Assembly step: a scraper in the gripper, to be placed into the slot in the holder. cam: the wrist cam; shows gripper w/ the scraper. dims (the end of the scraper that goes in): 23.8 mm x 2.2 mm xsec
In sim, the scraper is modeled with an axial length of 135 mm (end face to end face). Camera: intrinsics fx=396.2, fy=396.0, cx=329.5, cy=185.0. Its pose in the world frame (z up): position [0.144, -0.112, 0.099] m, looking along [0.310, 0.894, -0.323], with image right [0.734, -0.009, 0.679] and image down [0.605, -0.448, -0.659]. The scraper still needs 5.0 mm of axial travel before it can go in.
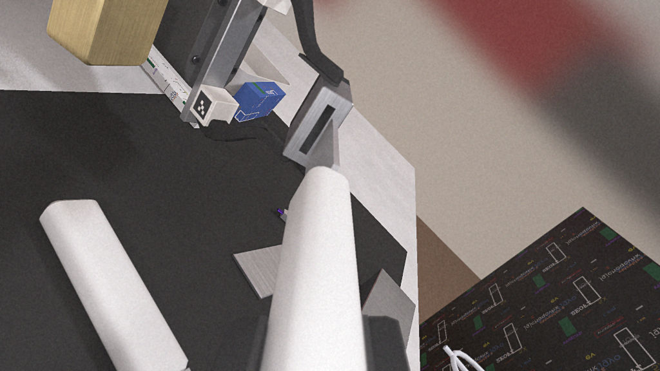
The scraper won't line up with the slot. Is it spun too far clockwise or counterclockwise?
It's spun 3° too far counterclockwise.
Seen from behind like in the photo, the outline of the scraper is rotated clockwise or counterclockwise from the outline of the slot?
counterclockwise
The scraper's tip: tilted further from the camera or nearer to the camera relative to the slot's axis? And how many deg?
0 degrees
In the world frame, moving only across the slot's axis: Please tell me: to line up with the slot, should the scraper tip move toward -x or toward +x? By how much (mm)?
-x, 2.8 mm
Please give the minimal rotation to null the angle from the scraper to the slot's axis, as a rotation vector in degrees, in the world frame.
[0, 0, 0]
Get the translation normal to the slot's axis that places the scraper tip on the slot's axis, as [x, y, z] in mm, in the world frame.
[-2.8, 0.0, -0.5]
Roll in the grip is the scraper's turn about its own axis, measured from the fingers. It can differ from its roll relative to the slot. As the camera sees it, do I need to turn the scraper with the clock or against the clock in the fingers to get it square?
against
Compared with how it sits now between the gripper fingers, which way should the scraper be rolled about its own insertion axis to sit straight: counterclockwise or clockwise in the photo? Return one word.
counterclockwise
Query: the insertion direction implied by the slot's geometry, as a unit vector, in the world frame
[-0.01, 1.00, 0.02]
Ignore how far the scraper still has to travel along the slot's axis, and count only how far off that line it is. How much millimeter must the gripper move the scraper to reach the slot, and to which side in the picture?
2.5 mm to the left
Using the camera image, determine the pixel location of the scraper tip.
(321, 137)
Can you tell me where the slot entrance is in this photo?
(316, 130)
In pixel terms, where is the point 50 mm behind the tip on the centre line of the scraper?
(318, 192)
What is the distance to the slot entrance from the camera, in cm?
17.9 cm
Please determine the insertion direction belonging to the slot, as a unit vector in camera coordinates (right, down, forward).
[0.00, -0.47, 0.88]
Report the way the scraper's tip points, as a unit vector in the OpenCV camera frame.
[0.00, -0.47, 0.88]
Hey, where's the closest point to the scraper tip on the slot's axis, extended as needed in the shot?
(316, 134)
